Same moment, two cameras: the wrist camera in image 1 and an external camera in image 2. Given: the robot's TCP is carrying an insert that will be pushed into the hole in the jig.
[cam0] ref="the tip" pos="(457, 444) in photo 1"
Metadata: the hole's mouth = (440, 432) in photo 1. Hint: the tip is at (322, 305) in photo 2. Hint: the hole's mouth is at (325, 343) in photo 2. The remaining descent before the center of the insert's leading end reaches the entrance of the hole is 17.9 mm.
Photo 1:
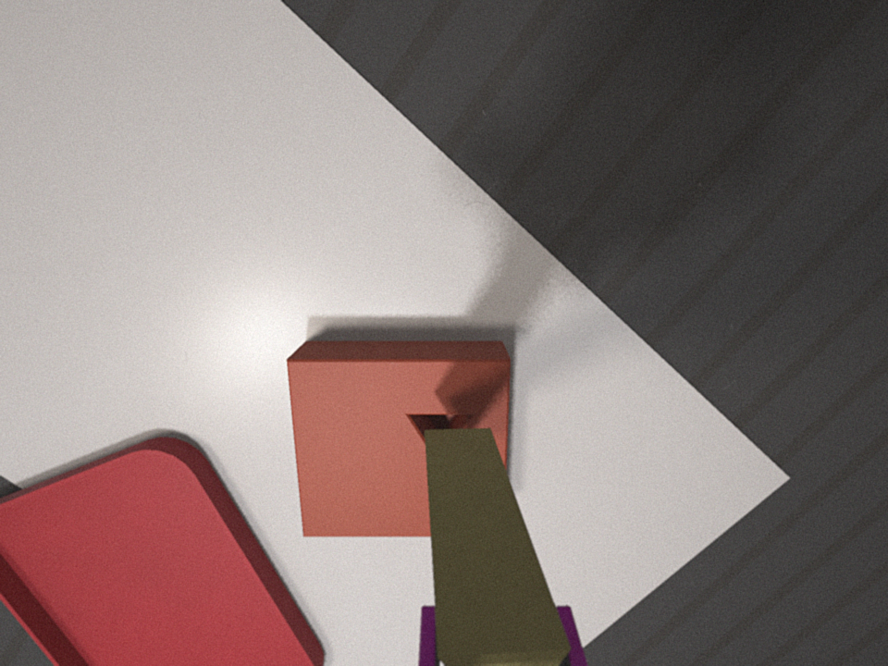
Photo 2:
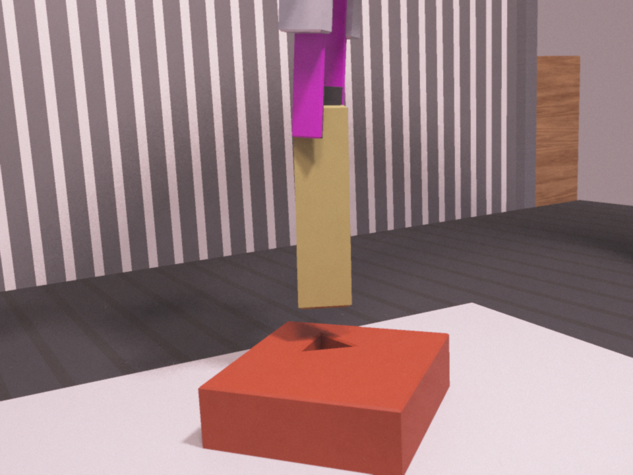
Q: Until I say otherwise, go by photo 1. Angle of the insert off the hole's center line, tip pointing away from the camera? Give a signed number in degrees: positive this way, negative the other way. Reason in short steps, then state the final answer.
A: If it were straight, the insert would be seen about 29° from end-on
It's seen about 29° from end-on
Its rear end leans 29 - 29 = 0°
=> 0
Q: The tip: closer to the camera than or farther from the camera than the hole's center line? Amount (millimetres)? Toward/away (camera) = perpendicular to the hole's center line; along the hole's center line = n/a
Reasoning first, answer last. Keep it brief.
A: Photo 1: tip at (457, 444), hole at (440, 432)
Photo 2: tip at (322, 305), hole at (325, 343)
Let g be the gap along the axis, d the offset away from photo 1's camera, and s the offset to the right in photo 1
s ≈ 7.3 mm
In photo 1 it looks 5.2 mm out along the axis: 0.46 g + 0.89 d - 0.03 s = 5.2
In photo 2 it looks 19.5 mm out along the axis: 0.94 g - 0.11 d + 0.31 s = 19.5
Solving: g = 18.0 mm, d = -3.2 mm
=> Closer, 3.2 mm
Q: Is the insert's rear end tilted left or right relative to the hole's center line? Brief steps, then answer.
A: Tip at (457, 444)
50 mm back along its center line: (472, 522)
If it were straight, that would be at (461, 523)
The difference has a component of 10.8 px right
At about 3.16 px/mm, that's 10.8 / 3.16 = 3.4 mm
Its rear end leans asin(3.4 / 50) = 4° that way, so its tip points left
=> Right
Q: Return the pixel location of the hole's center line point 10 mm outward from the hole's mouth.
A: (440, 442)
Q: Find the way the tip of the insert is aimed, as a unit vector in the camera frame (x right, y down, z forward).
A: [-0.07, -0.26, 0.96]
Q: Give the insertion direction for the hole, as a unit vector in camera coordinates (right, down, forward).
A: [0.00, -0.26, 0.96]
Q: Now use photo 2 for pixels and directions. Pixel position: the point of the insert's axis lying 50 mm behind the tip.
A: (320, 209)
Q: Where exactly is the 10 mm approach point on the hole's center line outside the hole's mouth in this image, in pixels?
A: (324, 324)
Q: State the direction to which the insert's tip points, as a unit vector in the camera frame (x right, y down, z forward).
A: [0.02, 0.99, 0.12]
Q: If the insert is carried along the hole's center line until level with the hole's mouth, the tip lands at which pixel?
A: (324, 338)
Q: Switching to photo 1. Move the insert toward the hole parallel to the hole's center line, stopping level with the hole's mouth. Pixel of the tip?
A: (456, 425)
